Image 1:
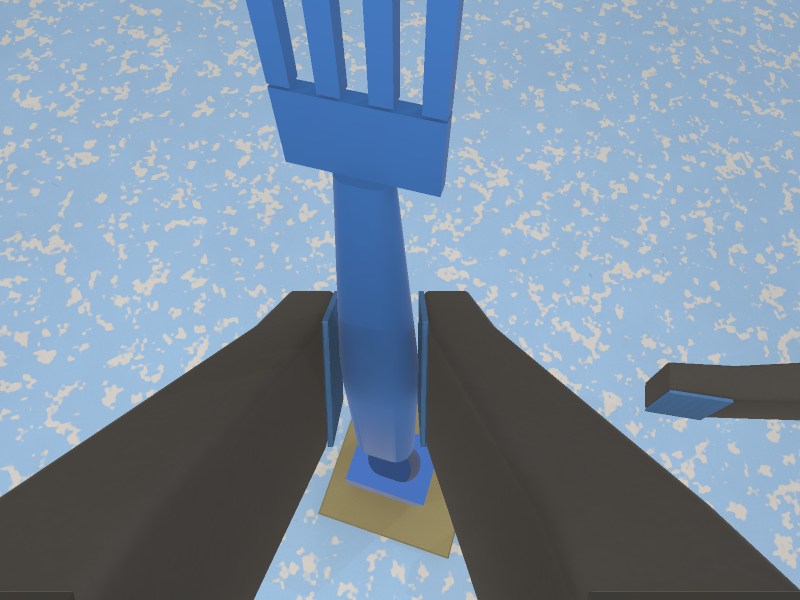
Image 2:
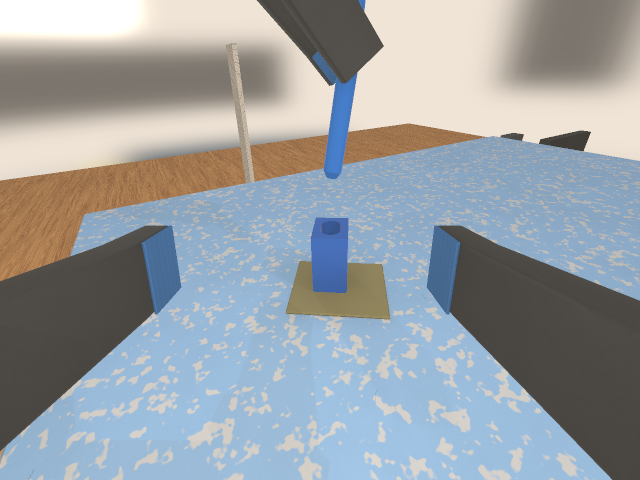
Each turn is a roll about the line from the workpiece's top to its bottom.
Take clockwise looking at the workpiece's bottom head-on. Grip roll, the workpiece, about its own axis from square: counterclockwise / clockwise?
counterclockwise
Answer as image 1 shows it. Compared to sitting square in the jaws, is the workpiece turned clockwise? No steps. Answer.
yes
